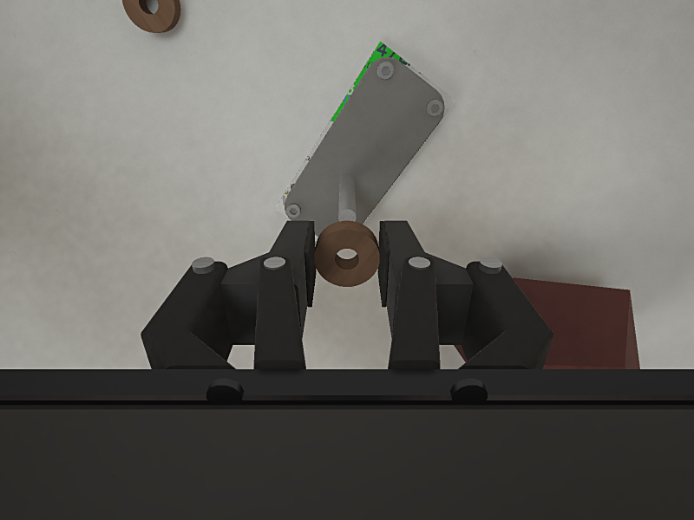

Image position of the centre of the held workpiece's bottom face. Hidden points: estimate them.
[347, 249]
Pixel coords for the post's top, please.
[347, 217]
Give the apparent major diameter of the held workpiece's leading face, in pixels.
63
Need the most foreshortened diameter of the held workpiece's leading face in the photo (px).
55
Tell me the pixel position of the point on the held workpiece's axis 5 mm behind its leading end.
[347, 257]
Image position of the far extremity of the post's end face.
[347, 225]
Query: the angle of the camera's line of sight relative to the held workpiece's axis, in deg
28
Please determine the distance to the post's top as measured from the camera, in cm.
13.9 cm
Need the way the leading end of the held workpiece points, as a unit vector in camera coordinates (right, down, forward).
[0.00, -0.49, 0.87]
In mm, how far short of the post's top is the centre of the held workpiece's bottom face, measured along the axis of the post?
23 mm
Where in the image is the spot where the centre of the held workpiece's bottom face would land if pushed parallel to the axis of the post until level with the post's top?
[347, 216]
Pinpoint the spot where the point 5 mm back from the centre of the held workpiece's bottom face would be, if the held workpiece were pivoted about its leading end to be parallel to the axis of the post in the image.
[347, 257]
